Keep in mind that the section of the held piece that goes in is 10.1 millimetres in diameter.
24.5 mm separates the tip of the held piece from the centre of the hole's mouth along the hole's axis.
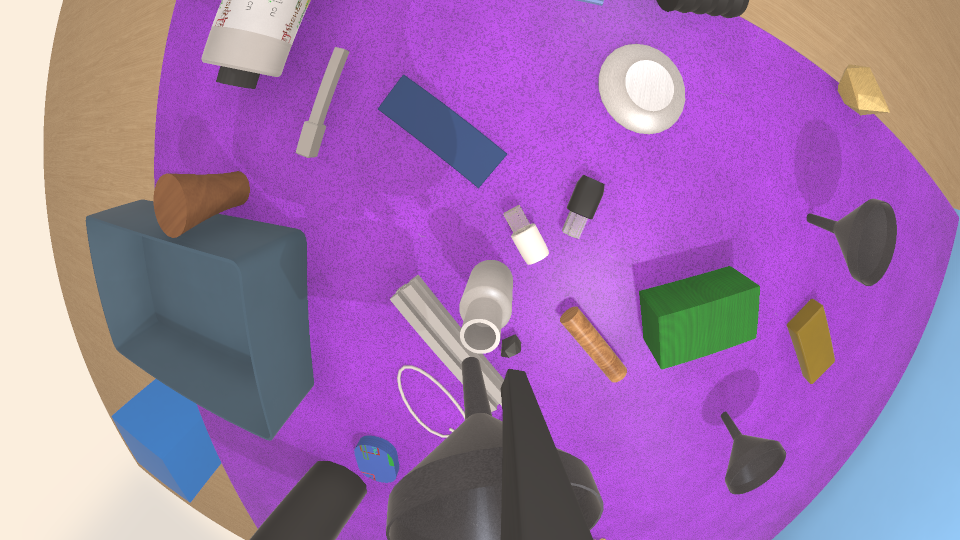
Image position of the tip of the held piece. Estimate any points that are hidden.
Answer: (470, 364)
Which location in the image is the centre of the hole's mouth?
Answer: (479, 336)
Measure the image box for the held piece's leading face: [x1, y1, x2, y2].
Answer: [461, 356, 479, 371]
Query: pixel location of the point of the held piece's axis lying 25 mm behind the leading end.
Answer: (476, 403)
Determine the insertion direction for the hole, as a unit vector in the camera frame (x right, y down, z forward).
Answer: [0.10, -0.33, 0.94]
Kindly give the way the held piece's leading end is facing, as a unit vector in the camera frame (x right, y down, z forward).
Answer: [-0.11, -0.38, 0.92]
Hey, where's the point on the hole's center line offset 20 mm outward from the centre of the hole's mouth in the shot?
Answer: (475, 359)
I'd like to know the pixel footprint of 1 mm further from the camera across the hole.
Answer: 1.7
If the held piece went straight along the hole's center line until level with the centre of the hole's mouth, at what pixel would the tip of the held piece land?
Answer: (476, 336)
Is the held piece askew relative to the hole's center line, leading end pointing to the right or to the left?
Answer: left
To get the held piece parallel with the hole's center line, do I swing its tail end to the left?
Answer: yes
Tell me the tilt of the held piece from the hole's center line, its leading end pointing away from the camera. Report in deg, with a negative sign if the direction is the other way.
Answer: -0.7
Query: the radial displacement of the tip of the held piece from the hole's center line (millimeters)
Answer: 1.5 mm
